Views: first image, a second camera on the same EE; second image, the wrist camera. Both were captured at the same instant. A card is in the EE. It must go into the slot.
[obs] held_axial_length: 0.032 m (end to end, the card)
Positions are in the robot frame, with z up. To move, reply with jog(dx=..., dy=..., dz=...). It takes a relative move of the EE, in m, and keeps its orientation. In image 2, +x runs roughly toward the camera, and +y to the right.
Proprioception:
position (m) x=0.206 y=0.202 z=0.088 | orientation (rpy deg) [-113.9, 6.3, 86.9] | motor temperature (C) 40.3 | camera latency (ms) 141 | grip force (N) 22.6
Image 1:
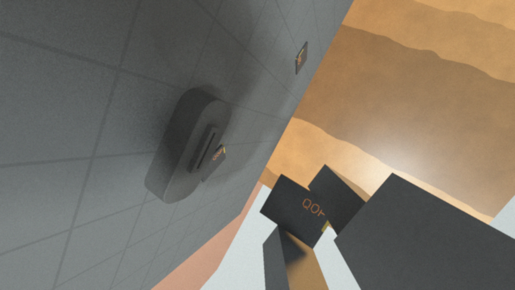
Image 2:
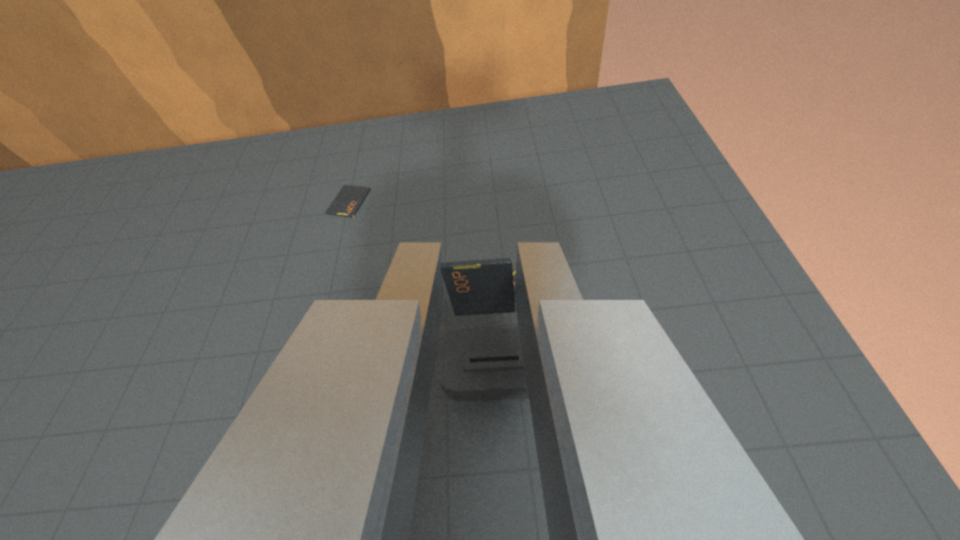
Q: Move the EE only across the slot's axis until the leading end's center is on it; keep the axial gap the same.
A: jog(dx=0.000, dy=0.000, dz=0.000)

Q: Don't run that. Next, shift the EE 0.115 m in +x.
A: jog(dx=0.115, dy=0.000, dz=0.000)
